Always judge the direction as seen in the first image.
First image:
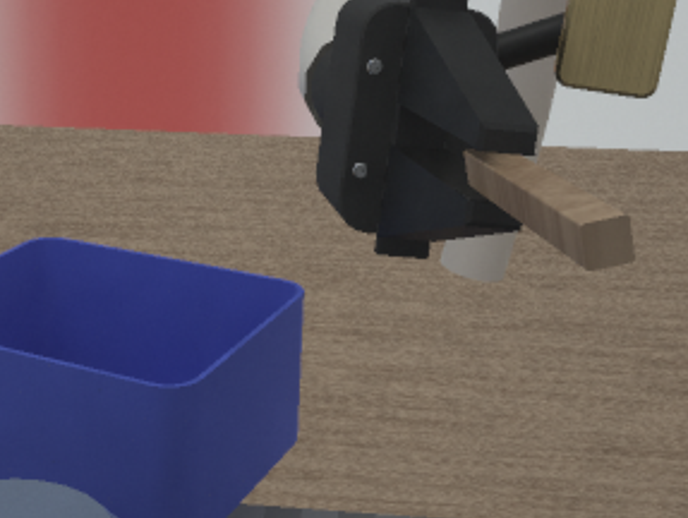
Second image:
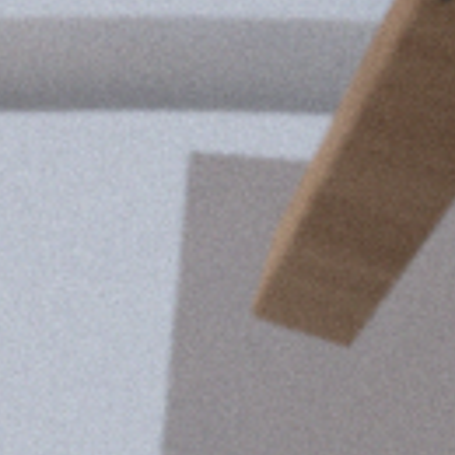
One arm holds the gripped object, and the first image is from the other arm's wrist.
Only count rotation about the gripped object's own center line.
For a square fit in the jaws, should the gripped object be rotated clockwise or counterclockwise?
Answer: clockwise
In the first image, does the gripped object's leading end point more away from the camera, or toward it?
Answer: toward
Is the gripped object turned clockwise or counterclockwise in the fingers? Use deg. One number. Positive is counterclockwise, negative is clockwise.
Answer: 18
